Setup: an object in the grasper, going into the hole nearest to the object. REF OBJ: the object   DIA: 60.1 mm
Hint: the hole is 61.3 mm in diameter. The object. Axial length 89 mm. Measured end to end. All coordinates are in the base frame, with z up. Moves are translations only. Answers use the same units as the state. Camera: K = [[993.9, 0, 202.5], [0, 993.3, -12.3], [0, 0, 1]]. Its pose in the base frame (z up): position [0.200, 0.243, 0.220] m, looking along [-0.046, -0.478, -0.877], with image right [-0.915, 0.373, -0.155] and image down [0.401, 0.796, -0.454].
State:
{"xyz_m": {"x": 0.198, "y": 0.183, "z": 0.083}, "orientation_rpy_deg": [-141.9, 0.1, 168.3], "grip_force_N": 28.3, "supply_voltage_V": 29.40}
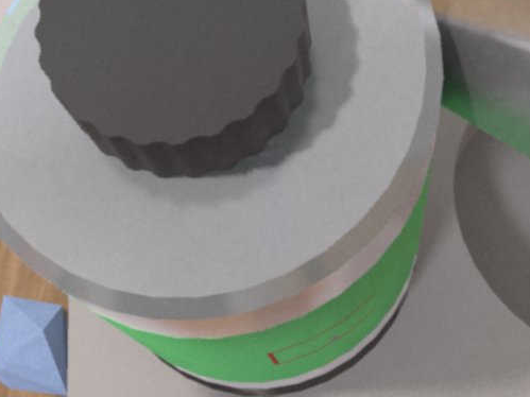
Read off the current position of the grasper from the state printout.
{"x": 0.198, "y": 0.183, "z": 0.083}
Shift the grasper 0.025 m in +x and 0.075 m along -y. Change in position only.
{"x": 0.025, "y": -0.075, "z": 0.000}
